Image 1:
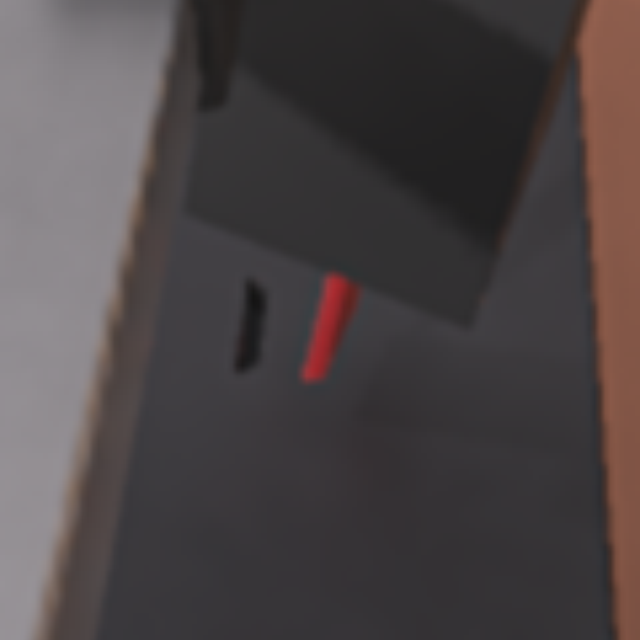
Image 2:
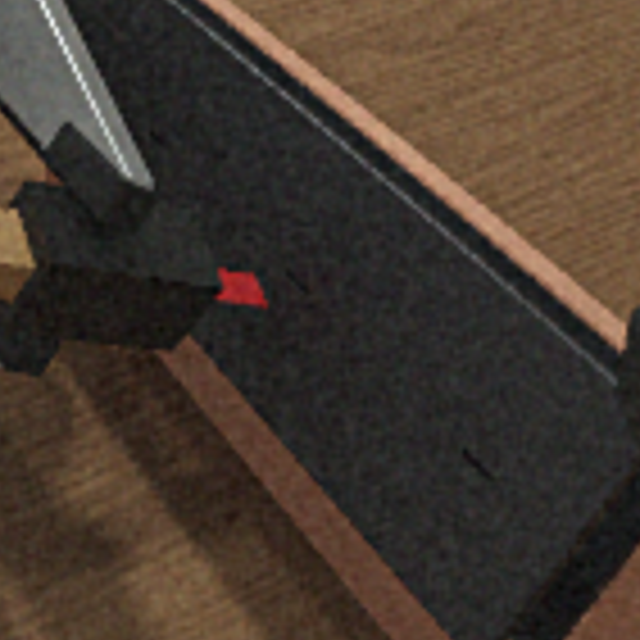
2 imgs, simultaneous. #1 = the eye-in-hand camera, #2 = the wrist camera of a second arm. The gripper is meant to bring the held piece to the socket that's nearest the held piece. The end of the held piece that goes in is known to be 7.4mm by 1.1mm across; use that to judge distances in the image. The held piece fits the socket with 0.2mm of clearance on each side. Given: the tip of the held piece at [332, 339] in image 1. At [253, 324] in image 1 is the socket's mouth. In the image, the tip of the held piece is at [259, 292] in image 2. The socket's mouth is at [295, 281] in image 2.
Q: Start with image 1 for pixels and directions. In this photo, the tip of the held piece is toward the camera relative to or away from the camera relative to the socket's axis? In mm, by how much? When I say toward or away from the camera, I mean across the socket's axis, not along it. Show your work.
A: Image 1: tip at [332, 339], socket at [253, 324]
Image 2: tip at [259, 292], socket at [295, 281]
Let g be the gap along the axis, d the offset away from image 1's camera, and s the offset to the right in image 1
s ≈ 5.3 mm
In image 1 it looks -1.1 mm out along the axis: 0.65 g + 0.76 d - 0.02 s = -1.1
In image 2 it looks 5.8 mm out along the axis: 0.69 g - 0.69 d + 0.22 s = 5.8
Solving: g = 2.9 mm, d = -3.8 mm
Answer: Toward, 3.8 mm

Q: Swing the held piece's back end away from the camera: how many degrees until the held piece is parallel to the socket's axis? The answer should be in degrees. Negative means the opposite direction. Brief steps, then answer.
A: If it were straight, the held piece would be seen about 40° from end-on
It's seen about 37° from end-on
Its back end leans 40 - 37 = 3° toward the camera, so its tip points away from the camera
Answer: 3

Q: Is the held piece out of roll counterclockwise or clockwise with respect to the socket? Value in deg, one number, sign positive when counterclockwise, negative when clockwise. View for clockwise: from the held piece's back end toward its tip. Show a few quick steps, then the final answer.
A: Across its tip, its midline runs from [324, 336] to [340, 343]
Matched to the socket, that would run from [324, 338] to [341, 340]
So it's rolled about 17° clockwise
Answer: -17

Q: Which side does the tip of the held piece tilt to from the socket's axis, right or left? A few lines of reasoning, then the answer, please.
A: Tip at [332, 339]
20 mm back along its center line: [386, 128]
If it were straight, that would be at [342, 108]
The difference has a component of 44.8 px right
At about 16.8 px/mm, that's 44.8 / 16.8 = 2.7 mm
Its back end leans asin(2.7 / 20) = 8° that way, so its tip points left
Answer: Left
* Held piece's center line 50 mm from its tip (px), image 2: [19, 256]
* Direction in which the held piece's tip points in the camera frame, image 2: [0.81, 0.14, 0.56]
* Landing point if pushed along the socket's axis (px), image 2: [270, 295]
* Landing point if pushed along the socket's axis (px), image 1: [331, 371]

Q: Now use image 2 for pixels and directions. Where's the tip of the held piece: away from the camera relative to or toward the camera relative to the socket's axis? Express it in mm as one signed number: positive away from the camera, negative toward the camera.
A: 5.3

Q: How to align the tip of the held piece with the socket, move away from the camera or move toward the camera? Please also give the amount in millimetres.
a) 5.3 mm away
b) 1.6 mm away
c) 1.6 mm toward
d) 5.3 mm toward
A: d

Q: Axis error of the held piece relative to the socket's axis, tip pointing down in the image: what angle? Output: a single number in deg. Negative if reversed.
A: -6

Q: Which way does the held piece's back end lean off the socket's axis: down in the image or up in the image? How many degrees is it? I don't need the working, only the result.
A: Down, 6°
